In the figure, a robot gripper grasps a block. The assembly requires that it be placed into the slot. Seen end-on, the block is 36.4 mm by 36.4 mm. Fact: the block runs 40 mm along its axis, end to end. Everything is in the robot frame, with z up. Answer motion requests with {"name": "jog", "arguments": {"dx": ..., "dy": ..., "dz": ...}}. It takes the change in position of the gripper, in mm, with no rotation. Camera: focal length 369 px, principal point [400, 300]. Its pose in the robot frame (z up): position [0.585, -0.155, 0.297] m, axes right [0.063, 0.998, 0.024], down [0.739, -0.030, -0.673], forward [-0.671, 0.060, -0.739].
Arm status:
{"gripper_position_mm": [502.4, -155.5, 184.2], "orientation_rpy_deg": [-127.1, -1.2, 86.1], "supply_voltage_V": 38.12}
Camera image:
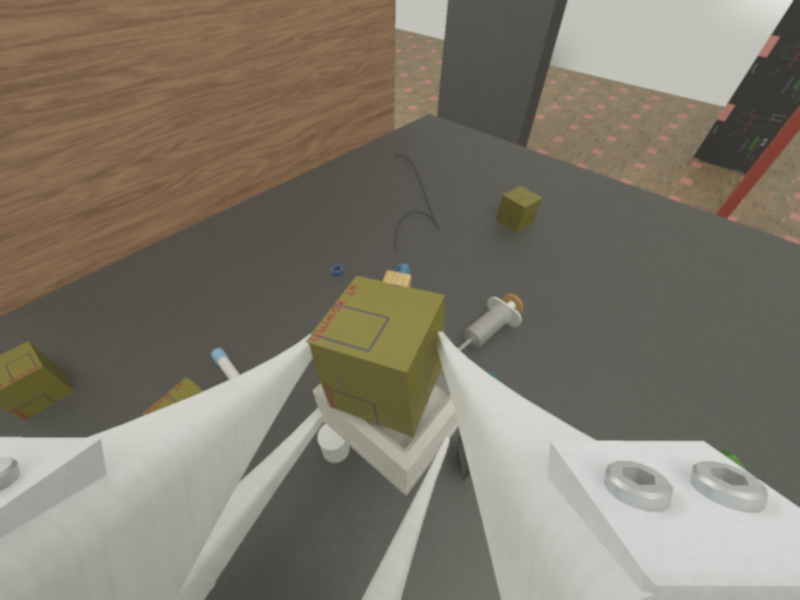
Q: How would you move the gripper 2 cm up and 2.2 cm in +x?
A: {"name": "jog", "arguments": {"dx": 22.0, "dy": 0.0, "dz": 20.0}}

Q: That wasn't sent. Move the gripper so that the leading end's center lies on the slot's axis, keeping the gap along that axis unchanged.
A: {"name": "jog", "arguments": {"dx": -4.3, "dy": 4.2, "dz": 0.0}}
